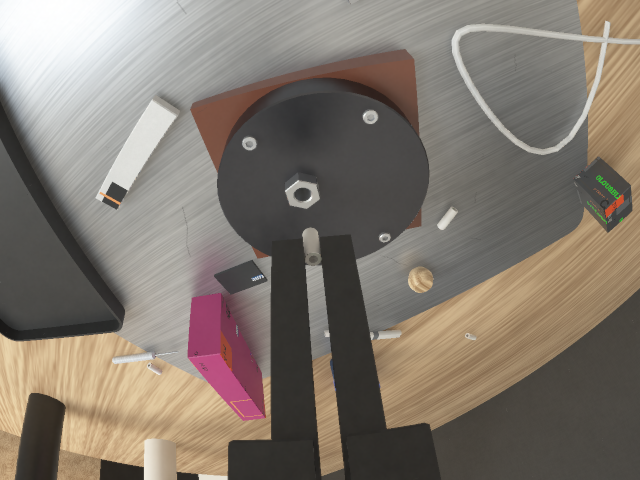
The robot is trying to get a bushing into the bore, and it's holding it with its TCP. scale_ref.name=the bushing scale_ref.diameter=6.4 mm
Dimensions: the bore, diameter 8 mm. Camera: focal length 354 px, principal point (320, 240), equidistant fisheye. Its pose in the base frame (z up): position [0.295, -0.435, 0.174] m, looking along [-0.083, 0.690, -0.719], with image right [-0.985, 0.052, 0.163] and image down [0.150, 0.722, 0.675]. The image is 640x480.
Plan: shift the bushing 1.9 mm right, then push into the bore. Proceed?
No. That move goes the wrong way. Swing the bushing's rear end 11.1° to the far side, pivoting on its tip. Move the bushing 1.9 mm left. Then guide it straight in.
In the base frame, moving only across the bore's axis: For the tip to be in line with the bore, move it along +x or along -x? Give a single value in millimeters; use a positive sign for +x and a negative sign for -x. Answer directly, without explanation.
1.9
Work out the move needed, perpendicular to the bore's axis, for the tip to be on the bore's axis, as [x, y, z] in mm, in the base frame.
[1.9, 0.0, -0.2]
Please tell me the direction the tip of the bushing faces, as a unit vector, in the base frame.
[-0.06, 0.18, -0.98]
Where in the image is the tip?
(310, 234)
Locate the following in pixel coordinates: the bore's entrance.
(303, 195)
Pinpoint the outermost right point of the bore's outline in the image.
(311, 194)
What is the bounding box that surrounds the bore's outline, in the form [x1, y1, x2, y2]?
[294, 188, 311, 202]
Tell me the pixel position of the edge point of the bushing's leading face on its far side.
(310, 240)
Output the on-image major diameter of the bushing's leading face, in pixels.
15
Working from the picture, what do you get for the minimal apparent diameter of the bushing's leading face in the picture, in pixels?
13
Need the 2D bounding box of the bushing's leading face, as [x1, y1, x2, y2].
[302, 227, 317, 240]
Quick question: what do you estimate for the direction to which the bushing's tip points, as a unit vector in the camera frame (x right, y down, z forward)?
[-0.09, -0.54, 0.84]
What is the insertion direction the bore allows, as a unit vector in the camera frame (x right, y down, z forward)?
[-0.08, -0.70, 0.71]
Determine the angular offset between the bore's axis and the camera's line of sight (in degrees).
37.0
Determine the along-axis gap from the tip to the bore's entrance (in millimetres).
27.1
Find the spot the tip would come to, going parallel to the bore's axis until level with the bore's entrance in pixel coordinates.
(307, 195)
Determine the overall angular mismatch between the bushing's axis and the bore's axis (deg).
11.2
